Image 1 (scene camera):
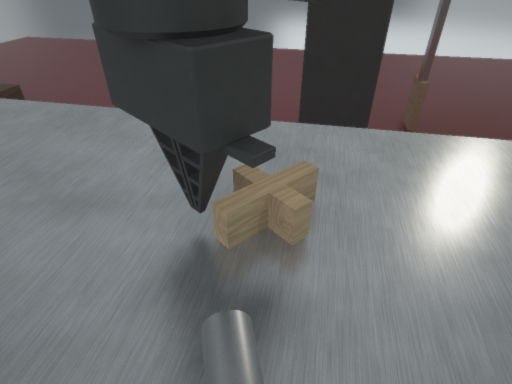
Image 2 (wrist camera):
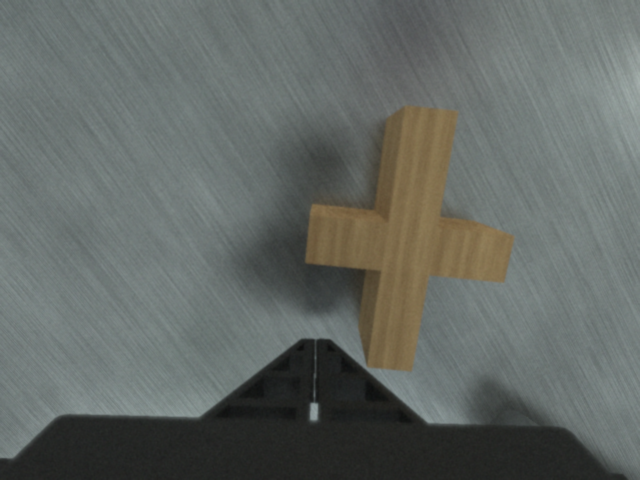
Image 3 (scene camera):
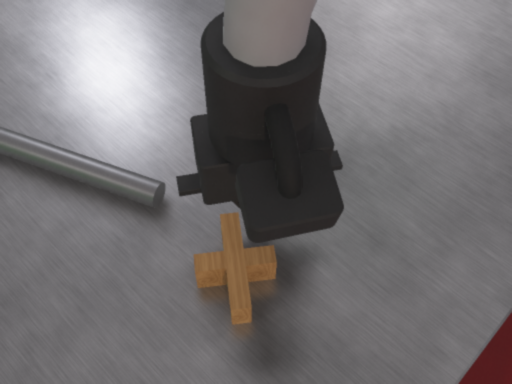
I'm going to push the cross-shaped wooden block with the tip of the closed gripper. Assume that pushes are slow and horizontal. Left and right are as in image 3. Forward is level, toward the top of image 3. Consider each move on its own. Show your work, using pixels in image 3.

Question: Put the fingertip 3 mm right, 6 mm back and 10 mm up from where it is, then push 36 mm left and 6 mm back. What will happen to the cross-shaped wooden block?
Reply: Center of mass: (235, 266)
Path: (263, 218) to (217, 224)
Looking along the push, its line passes 34 mm right of the center of mass.
Pushing on the right turns it counterclockwise.
Answer: It slides, and turns counterclockwise by about 30° (seen from above).

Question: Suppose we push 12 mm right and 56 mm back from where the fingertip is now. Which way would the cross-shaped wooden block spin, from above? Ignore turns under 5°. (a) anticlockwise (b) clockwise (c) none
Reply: Center of mass: (235, 266)
Path: (258, 218) to (274, 280)
Looking along the push, its line passes 27 mm left of the center of mass.
Pushing on the left turns it clockwise.
Answer: b

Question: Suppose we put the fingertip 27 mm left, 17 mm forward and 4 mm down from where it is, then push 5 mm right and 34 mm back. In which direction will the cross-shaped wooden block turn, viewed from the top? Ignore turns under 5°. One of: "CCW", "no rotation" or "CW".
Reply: Center of mass: (235, 266)
Path: (227, 203) to (231, 239)
The line of the push goes through the center of mass.
That leaves almost no lever to turn it.
Answer: no rotation

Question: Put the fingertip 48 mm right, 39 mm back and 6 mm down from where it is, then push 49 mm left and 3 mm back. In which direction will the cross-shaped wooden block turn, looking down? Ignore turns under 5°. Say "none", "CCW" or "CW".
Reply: Center of mass: (235, 266)
Path: (319, 265) to (258, 268)
Looking along the push, its line passes 1 mm right of the center of mass.
That leaves almost no lever to turn it.
Answer: none

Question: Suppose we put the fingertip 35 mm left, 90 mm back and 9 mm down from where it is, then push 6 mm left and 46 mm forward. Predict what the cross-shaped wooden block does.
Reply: Center of mass: (235, 266)
Path: (211, 327) to (206, 271)
Looking along the push, its line passes 23 mm left of the center of mass.
Pushing on the left turns it clockwise.
Answer: It slides, and turns clockwise by about 20° (seen from above).

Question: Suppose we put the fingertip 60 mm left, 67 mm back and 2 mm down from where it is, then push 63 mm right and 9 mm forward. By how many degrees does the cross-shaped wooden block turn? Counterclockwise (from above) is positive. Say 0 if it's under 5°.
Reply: Center of mass: (235, 266)
Path: (180, 295) to (263, 285)
Looking along the push, its line passes 17 mm right of the center of mass.
Pushing on the right turns it counterclockwise.
Answer: 41

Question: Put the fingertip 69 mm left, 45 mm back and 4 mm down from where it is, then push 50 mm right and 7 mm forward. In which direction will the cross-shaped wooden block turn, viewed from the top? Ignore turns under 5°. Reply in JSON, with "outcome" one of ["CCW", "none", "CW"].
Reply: Center of mass: (235, 266)
Path: (169, 269) to (233, 261)
Looking along the push, its line passes 6 mm left of the center of mass.
Pushing on the left turns it clockwise.
Answer: {"outcome": "CW"}
